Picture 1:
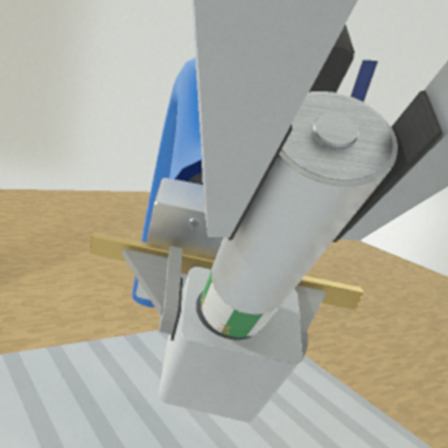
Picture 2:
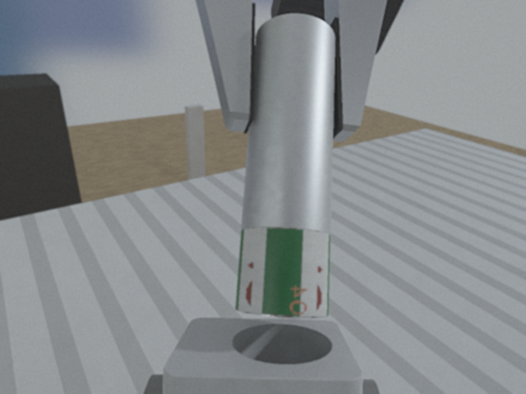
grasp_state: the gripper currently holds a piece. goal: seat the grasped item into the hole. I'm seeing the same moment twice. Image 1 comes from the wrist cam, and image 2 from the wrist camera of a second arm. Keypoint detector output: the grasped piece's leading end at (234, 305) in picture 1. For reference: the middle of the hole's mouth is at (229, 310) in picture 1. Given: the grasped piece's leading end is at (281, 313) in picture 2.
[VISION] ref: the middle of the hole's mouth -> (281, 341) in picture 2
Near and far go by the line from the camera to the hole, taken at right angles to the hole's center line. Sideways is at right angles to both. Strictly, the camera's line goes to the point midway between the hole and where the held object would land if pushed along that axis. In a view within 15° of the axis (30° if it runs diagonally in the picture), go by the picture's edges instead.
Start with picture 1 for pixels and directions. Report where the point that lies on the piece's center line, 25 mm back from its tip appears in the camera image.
(257, 265)
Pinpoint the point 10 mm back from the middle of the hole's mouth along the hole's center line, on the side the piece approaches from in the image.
(238, 291)
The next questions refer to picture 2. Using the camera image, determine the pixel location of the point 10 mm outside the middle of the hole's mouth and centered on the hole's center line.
(282, 296)
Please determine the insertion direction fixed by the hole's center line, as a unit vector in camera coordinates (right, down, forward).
[-0.02, 1.00, 0.02]
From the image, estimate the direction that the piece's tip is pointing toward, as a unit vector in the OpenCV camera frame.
[-0.06, 0.97, -0.22]
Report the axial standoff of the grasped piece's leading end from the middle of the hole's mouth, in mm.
6
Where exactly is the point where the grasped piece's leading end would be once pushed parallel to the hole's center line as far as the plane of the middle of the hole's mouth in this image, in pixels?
(280, 338)
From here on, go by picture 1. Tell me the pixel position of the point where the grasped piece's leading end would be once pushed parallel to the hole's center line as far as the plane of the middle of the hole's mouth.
(229, 315)
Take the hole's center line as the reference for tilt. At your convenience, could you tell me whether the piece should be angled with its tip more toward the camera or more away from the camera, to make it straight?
Toward
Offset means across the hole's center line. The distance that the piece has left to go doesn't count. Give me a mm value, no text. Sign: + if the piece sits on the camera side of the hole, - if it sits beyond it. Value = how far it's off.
2
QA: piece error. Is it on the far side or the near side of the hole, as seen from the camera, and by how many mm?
Near side, 2 mm
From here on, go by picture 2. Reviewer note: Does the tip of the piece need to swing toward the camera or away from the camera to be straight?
The tip needs to swing 14° away from the camera.
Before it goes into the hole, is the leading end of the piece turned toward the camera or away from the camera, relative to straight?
toward
